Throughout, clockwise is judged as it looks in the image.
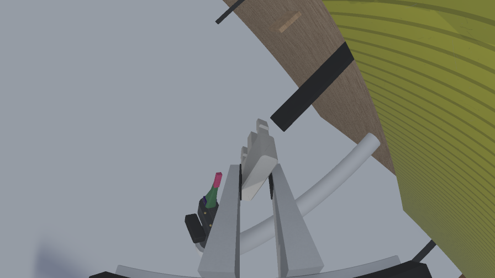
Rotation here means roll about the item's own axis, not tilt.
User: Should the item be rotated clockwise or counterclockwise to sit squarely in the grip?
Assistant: Counterclockwise
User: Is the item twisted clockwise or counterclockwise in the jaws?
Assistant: Clockwise
